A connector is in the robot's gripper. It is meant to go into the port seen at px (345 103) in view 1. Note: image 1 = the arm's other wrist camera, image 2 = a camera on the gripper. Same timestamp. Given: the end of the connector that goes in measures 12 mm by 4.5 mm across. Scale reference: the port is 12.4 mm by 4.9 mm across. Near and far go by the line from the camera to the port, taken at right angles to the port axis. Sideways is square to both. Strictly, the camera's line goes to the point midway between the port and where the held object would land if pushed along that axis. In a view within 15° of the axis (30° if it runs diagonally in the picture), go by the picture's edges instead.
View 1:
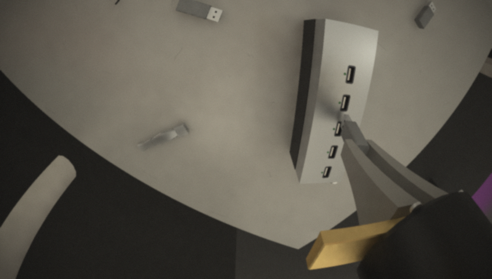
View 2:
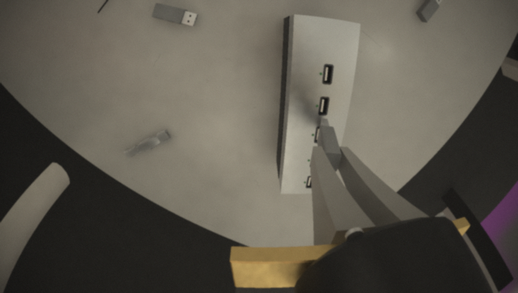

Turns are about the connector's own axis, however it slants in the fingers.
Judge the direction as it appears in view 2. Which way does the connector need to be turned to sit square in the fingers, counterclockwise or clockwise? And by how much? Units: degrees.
clockwise, 0.4 deg
